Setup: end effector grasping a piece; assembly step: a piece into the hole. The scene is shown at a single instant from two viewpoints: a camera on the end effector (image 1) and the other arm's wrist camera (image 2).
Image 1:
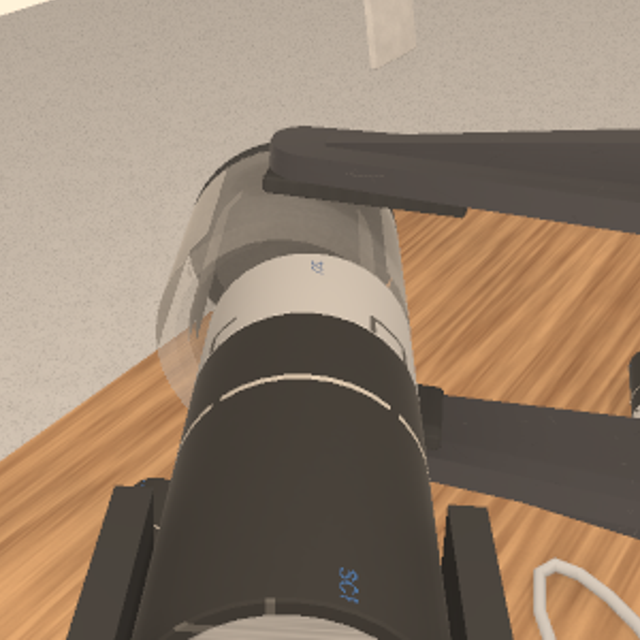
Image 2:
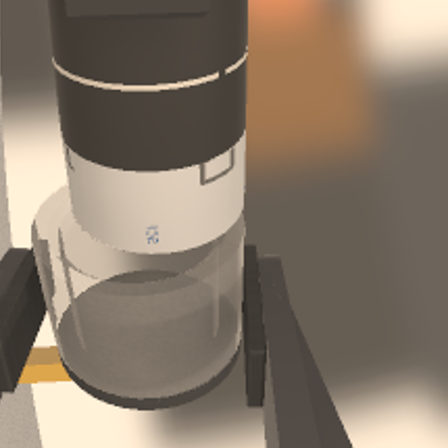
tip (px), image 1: [309, 344]
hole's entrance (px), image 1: [282, 338]
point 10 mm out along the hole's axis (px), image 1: [278, 385]
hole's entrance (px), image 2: [136, 221]
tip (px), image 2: [157, 200]
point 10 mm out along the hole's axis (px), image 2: [132, 170]
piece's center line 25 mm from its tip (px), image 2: [149, 45]
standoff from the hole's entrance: 7 mm
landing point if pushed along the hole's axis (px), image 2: [160, 235]
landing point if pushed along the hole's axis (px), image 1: [310, 313]
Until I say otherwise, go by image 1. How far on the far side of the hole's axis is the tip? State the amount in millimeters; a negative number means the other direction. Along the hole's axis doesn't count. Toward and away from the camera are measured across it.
-4
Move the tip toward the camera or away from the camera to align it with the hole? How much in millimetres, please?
away, 4 mm
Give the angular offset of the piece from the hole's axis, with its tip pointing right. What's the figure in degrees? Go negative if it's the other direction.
0
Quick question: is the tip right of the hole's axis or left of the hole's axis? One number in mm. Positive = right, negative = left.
+4
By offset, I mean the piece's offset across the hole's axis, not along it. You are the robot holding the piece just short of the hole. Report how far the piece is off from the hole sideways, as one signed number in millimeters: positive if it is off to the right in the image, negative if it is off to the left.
+4 mm
